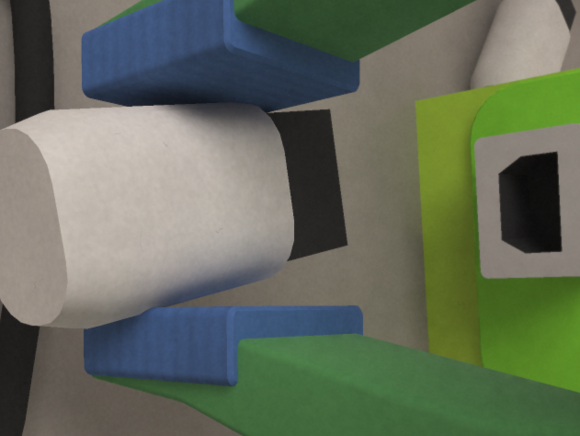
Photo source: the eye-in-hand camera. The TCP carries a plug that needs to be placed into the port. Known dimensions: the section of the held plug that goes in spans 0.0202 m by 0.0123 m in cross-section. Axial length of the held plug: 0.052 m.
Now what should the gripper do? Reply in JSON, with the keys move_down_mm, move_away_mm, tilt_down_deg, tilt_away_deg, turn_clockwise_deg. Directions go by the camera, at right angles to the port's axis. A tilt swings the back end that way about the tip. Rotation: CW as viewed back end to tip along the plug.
{"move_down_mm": 4.3, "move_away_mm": -4.4, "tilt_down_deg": -6, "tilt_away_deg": 0, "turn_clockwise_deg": 1}
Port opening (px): (529, 204)
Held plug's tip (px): (307, 182)
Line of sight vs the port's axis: 23°
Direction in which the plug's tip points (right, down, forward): [0.70, -0.20, 0.69]
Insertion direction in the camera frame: [0.71, -0.09, 0.70]
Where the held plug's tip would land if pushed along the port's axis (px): (509, 184)
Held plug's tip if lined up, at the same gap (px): (330, 210)
